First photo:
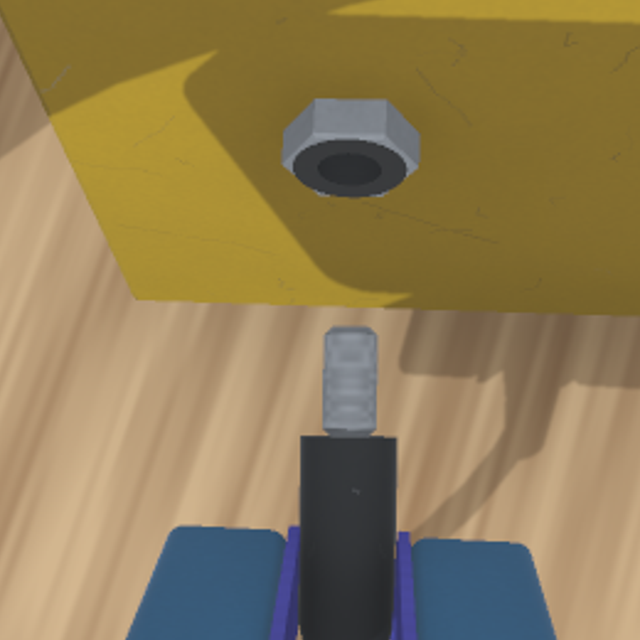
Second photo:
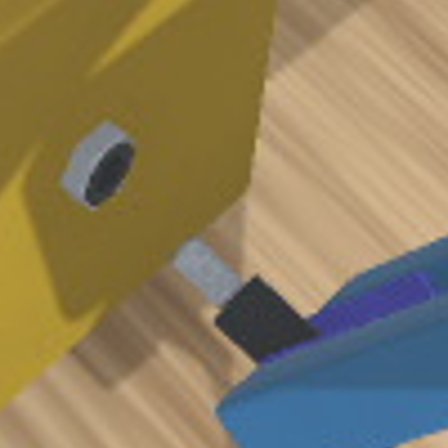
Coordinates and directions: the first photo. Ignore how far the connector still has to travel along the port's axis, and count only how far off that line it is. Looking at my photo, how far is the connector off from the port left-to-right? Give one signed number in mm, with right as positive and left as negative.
+1 mm

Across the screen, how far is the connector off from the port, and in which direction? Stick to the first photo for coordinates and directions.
1 mm to the right

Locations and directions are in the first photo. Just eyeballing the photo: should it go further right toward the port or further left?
It should go further left.

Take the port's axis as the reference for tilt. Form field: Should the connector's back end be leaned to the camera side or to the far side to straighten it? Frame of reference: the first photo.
The back end should be leaned 18° to the camera side.

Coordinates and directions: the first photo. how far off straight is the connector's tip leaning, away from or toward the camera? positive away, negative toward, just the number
-18°

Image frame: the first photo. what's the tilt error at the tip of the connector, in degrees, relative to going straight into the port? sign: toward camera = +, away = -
+18°

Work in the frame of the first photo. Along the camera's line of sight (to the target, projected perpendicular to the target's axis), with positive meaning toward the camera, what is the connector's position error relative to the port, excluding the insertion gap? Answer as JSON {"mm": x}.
{"mm": -7}

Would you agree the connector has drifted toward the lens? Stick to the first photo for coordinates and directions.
No

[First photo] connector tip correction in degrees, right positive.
2

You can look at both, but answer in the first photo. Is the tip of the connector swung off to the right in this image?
No.

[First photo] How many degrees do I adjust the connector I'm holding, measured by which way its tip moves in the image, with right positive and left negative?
2°
